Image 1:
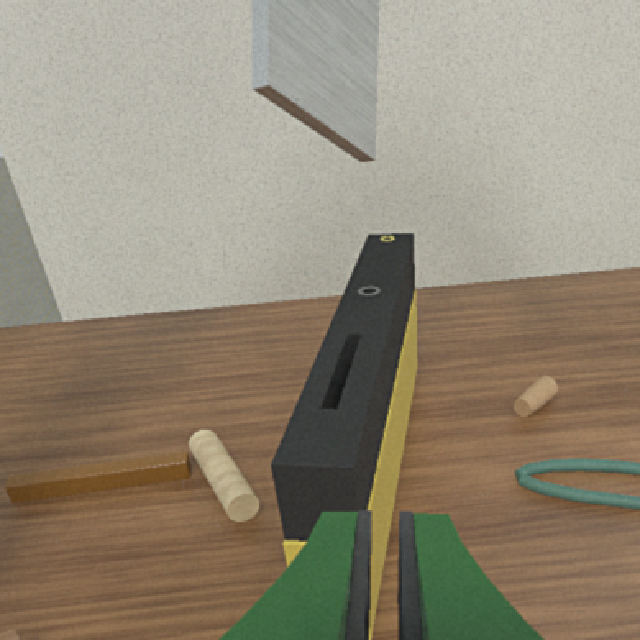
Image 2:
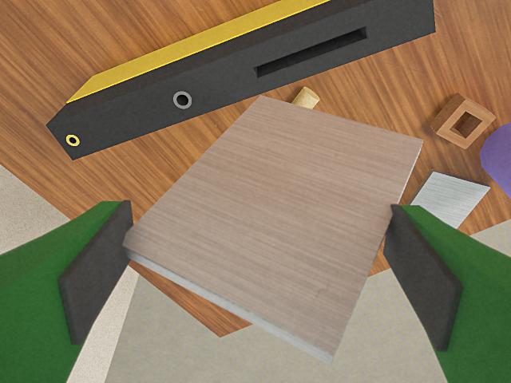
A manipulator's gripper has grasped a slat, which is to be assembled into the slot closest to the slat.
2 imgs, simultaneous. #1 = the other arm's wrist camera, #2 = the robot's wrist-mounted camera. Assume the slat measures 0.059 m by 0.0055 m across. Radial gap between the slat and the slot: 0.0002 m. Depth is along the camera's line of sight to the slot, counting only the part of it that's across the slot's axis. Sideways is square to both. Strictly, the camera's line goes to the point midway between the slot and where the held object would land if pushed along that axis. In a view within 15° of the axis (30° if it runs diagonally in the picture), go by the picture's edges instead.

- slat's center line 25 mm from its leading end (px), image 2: x=304, y=165
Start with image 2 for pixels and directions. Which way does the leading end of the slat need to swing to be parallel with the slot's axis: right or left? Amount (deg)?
left, 32°
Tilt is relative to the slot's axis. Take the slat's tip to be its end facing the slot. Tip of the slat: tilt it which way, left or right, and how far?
32° to the left
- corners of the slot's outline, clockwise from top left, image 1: x=347, y=332, x=361, y=332, x=336, y=408, x=320, y=407
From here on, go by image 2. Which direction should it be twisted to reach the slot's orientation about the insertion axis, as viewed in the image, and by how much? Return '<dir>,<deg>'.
counterclockwise,21
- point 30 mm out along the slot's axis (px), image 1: x=335, y=289
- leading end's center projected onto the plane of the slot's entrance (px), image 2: x=309, y=53
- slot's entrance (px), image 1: x=342, y=366
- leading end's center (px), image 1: x=321, y=129
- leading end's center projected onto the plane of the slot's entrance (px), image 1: x=342, y=366
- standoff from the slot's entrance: 80 mm
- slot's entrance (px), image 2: x=309, y=53
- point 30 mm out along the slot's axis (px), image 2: x=316, y=73
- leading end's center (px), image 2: x=334, y=121
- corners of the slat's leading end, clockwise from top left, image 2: x=260, y=94, x=424, y=139, x=419, y=152, x=261, y=107
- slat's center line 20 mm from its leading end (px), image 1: x=322, y=58
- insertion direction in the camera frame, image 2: [0.00, -0.59, 0.81]
